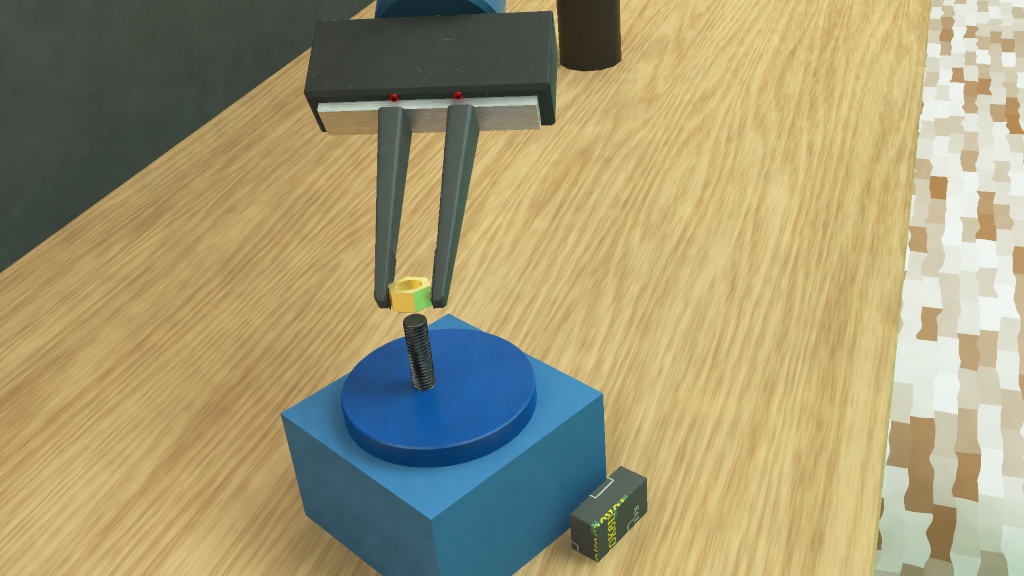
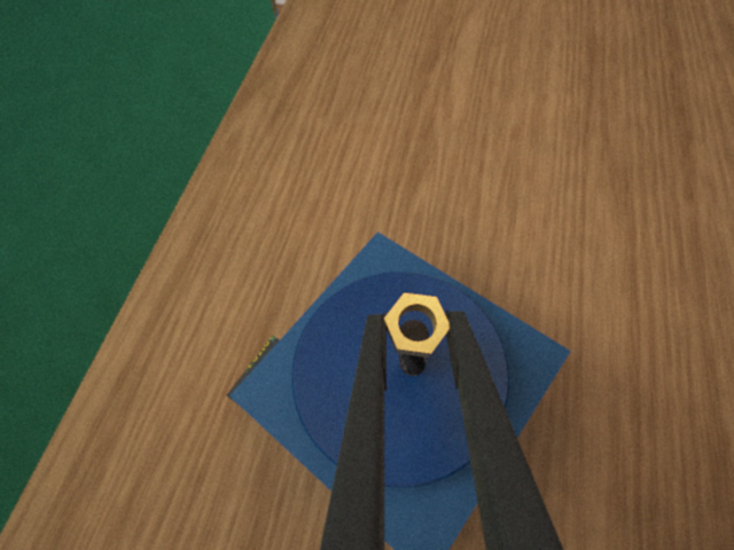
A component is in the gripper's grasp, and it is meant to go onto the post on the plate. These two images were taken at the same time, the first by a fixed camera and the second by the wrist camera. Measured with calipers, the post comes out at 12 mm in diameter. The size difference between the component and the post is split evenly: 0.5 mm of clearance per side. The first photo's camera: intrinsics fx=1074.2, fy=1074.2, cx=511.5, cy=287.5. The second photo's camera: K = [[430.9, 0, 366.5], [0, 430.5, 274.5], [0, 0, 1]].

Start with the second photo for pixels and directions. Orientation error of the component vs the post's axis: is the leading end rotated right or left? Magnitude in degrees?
left, 3 degrees
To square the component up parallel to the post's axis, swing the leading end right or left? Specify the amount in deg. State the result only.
right, 3 degrees
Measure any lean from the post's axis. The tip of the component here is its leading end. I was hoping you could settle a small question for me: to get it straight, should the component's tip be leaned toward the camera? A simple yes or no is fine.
Yes
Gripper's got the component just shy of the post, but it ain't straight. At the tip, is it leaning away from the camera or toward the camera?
Away
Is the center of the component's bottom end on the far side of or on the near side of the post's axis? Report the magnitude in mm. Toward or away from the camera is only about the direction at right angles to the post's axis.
near side, 1.0 mm
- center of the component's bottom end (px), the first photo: (411, 304)
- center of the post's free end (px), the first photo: (414, 319)
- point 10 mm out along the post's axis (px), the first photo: (412, 302)
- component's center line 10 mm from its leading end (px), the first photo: (408, 285)
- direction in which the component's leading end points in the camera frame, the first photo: [0.11, 0.92, 0.38]
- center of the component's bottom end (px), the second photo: (415, 328)
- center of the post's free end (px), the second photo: (413, 333)
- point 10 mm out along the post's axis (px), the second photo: (413, 324)
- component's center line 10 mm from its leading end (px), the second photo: (417, 322)
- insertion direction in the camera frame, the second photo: [0.09, 0.47, 0.88]
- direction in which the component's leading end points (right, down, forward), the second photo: [0.04, 0.31, 0.95]
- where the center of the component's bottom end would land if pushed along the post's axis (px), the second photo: (414, 336)
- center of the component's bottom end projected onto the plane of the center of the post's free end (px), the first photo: (414, 318)
